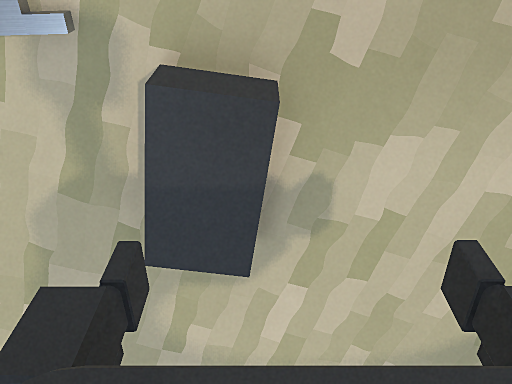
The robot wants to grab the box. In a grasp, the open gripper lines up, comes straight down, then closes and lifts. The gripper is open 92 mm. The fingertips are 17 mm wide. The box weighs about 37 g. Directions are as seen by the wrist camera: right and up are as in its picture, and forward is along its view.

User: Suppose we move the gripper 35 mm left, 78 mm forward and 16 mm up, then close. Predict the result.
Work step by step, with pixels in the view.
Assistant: Open fingertips: [116, 204] and [303, 204]
Their height above the table: 19 mm
Way in: clear.
The fingers overlap it by 10 mm from their tips.
Width at the pads: 56 mm
Once gripped, the pads press on it about 5° from head-on.
Weight: about 37 g
Center of mass: [207, 177], 12 mm horizontally from the middle of where it's gripped
The pads can hold that.
Answer: It's held firmly, and lifts cleanly.
